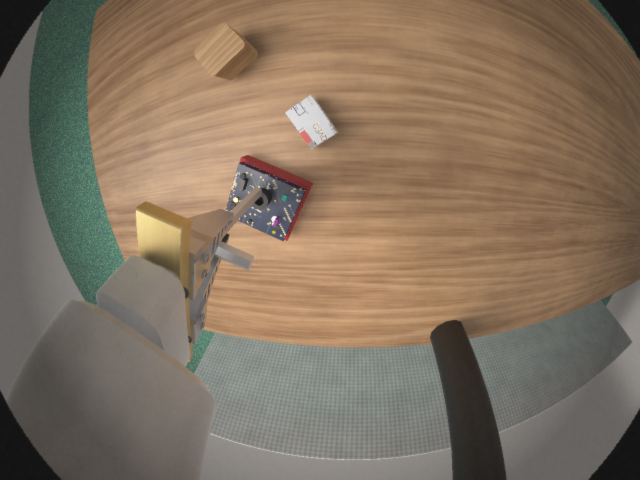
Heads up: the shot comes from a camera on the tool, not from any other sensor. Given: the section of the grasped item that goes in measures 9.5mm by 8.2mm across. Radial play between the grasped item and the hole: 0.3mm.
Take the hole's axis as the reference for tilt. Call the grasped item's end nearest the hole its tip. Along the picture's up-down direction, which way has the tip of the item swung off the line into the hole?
Upward
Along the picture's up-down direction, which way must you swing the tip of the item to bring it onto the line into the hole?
Downward
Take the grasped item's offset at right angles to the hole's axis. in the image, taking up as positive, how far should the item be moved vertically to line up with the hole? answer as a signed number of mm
-9.3 mm
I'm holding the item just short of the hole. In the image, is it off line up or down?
up
